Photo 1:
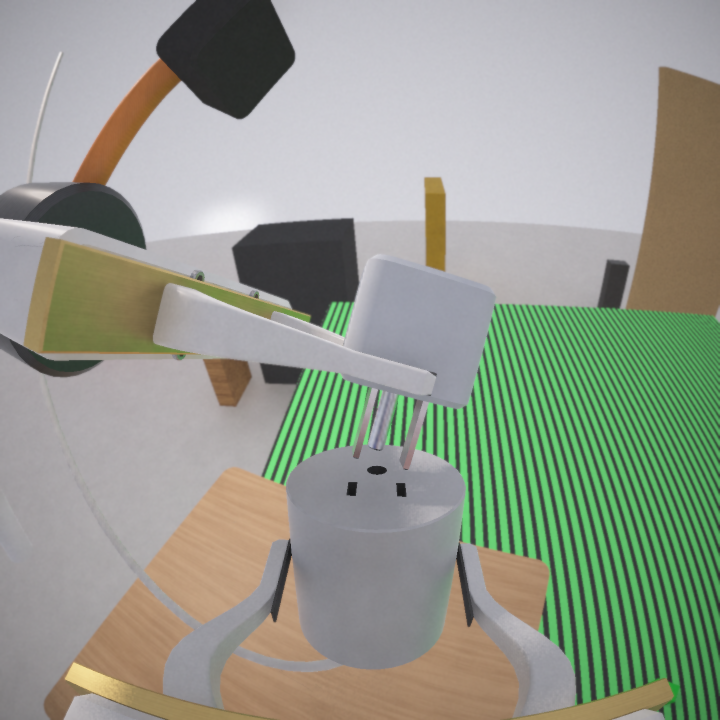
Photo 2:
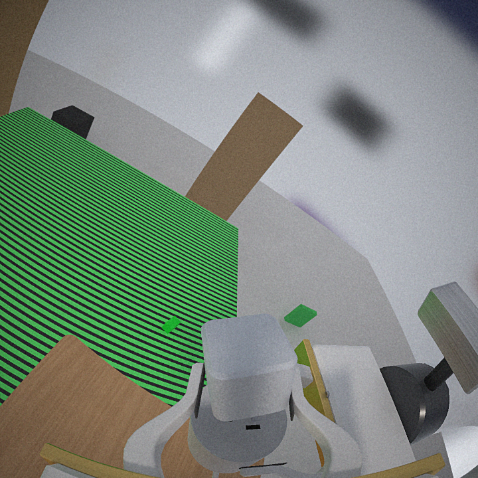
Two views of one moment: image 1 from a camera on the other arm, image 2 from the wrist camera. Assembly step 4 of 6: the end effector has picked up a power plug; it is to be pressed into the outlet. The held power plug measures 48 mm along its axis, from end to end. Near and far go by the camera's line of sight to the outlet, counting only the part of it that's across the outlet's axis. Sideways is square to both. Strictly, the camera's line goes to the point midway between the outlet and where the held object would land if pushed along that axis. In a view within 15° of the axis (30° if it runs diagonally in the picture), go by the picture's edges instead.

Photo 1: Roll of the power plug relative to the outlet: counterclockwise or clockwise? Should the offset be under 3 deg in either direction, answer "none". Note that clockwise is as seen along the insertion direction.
counterclockwise

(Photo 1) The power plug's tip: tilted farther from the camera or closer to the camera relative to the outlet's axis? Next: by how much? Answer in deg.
closer, 9 deg

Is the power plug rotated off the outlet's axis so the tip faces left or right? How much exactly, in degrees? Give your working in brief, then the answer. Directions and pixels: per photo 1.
Tip at (377, 454)
30 mm back along its center line: (408, 343)
If it were straight, that would be at (379, 341)
The difference has a component of 29.8 px right
At about 4.02 px/mm, that's 29.8 / 4.02 = 7.4 mm
Its back end leans asin(7.4 / 30) = 14° that way, so its tip points left
=> left, 14 deg
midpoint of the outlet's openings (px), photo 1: (376, 480)
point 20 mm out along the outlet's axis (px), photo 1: (378, 410)
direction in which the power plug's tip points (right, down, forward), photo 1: [-0.26, 0.96, 0.06]
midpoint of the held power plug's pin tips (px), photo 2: (244, 411)
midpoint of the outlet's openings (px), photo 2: (241, 416)
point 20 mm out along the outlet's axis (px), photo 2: (250, 402)
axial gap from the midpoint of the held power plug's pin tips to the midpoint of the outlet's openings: 7.6 mm
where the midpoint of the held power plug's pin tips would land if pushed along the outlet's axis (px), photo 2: (241, 416)
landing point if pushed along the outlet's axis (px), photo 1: (376, 479)
